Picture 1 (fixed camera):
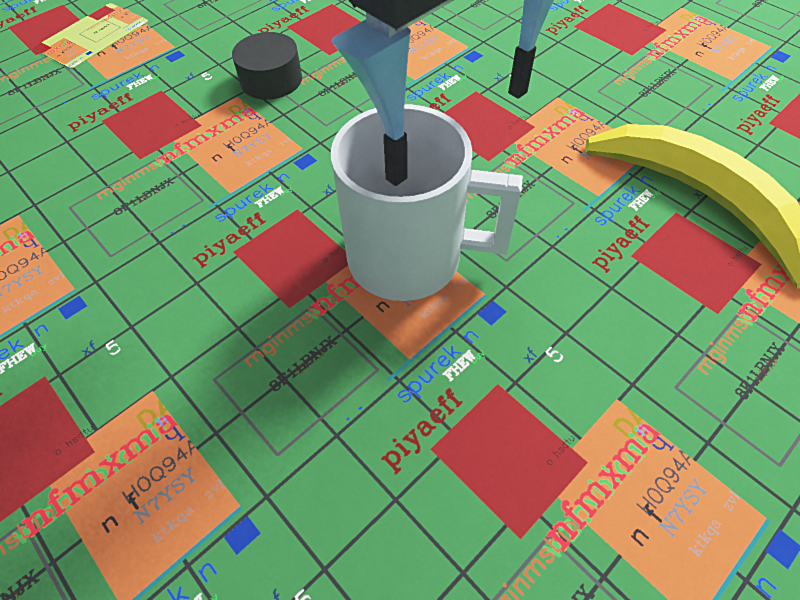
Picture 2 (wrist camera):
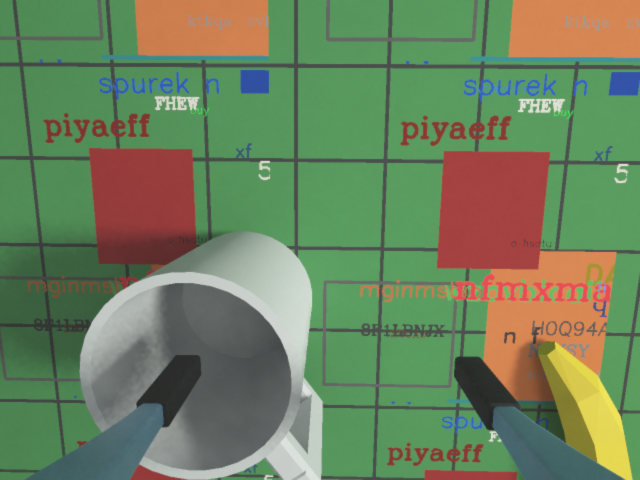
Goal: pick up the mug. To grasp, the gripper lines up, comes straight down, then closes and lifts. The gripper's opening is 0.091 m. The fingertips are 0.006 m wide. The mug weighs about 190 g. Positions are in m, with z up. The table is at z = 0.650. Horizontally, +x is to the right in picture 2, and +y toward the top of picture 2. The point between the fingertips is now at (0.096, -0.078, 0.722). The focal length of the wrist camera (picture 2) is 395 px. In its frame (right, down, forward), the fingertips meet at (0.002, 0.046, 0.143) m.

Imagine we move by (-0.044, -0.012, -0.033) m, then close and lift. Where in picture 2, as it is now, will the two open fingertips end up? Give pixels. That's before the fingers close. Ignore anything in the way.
(128, 354) and (329, 355)

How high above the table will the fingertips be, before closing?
0.039 m

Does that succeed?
Yes
